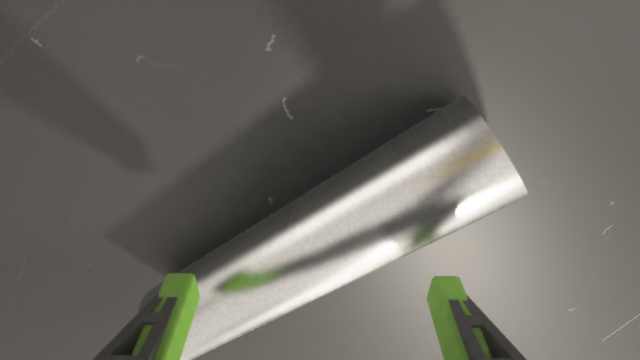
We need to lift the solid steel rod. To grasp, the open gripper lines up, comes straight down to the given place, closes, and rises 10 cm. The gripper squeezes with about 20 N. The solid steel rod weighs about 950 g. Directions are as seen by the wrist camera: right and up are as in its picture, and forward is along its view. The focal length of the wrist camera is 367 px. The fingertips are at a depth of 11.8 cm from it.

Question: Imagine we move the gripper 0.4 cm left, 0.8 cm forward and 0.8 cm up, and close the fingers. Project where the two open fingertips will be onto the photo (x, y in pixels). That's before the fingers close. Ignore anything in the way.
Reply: (195, 255) and (411, 257)

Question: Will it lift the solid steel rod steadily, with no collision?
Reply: No
